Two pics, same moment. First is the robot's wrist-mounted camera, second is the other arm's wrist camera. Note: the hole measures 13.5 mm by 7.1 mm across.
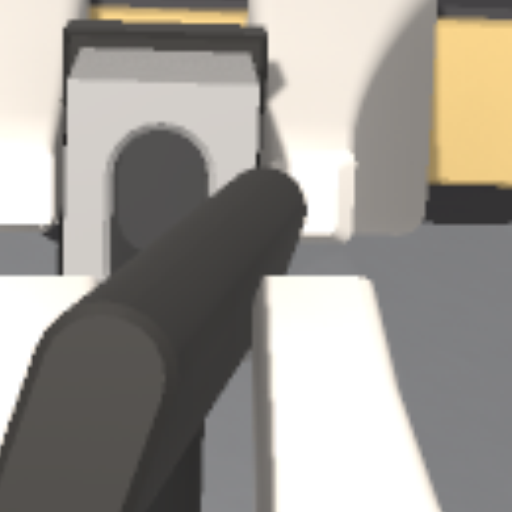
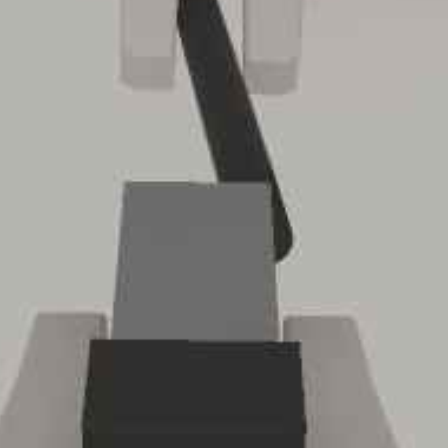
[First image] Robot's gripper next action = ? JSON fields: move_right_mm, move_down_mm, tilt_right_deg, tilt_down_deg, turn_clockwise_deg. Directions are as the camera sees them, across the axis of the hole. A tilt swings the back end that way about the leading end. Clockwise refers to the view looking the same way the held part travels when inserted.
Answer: {"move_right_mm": -6.3, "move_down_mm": -0.6, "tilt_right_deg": 6, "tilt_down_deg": 3, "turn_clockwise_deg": -18}
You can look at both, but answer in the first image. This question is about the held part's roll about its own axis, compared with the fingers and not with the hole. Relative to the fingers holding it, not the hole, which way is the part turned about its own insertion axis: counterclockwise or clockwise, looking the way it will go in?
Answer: Clockwise
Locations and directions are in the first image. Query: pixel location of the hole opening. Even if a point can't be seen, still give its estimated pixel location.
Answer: (158, 222)
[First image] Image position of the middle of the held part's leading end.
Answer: (248, 252)
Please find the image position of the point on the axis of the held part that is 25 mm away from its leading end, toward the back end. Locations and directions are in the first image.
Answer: (217, 288)
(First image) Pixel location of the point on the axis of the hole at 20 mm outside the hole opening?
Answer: (156, 260)
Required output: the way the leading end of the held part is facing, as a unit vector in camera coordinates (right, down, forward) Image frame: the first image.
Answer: [0.12, -0.18, 0.98]
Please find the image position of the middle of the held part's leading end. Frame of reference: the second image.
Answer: (257, 216)
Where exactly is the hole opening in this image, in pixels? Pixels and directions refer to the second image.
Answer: (196, 275)
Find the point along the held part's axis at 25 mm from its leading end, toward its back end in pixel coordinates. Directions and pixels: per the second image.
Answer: (231, 126)
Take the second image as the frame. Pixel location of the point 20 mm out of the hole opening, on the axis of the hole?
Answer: (197, 185)
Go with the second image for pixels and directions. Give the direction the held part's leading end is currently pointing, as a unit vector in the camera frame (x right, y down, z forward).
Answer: [0.09, 0.54, -0.84]
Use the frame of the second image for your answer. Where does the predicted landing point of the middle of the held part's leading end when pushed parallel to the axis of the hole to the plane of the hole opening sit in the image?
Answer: (260, 273)
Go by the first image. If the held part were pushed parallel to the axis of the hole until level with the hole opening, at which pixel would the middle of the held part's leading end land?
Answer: (244, 229)
